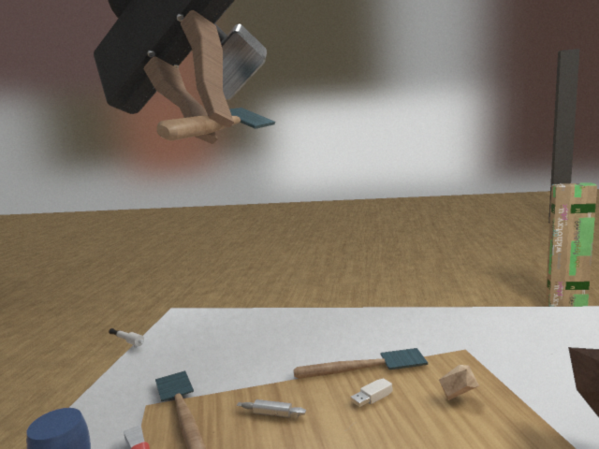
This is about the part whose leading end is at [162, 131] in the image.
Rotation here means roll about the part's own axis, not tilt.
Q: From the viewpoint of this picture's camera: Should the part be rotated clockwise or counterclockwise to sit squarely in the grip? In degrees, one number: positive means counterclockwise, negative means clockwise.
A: -29
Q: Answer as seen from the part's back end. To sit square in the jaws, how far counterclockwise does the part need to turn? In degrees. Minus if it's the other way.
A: 29
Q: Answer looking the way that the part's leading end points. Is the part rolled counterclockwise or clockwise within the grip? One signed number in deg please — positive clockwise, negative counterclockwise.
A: 29
